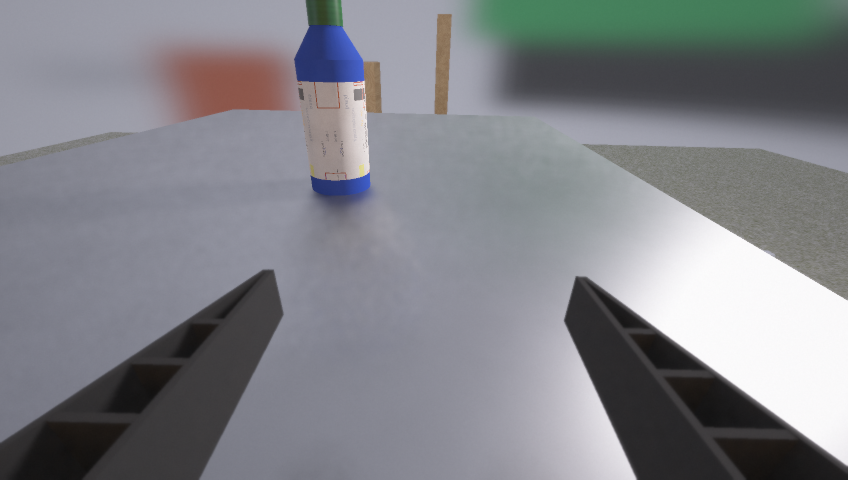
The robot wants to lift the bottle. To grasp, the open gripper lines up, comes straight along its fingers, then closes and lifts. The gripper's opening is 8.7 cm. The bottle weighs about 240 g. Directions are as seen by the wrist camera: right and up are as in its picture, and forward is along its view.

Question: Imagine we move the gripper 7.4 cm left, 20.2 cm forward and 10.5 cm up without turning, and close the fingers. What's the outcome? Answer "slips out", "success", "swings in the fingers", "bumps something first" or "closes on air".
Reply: slips out

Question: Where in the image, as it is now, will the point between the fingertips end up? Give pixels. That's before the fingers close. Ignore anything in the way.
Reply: [341, 140]

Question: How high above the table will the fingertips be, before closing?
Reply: 4.9 cm

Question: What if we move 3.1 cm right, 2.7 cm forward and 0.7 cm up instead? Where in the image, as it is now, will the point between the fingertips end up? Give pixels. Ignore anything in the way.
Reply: [505, 266]

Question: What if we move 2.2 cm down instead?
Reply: [424, 370]
